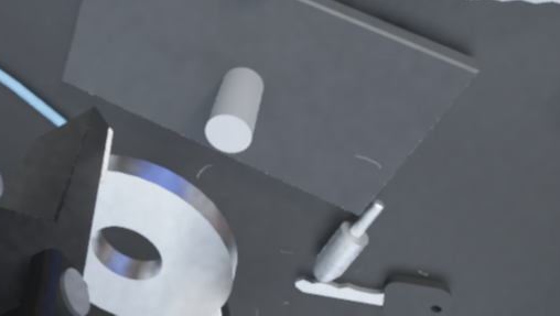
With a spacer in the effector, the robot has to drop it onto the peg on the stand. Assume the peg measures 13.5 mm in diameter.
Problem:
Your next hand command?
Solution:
Shift the spacer 12.6 mm right and 11.4 mm farther from the camera. Then guide it straight on.
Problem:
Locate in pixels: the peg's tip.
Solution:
(228, 134)
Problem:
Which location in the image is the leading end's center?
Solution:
(134, 235)
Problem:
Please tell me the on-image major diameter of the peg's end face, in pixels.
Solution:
47 px
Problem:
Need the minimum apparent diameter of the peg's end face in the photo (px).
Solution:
36 px
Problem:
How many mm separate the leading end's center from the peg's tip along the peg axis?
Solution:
55.0 mm
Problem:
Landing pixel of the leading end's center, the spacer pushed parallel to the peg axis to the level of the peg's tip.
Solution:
(197, 88)
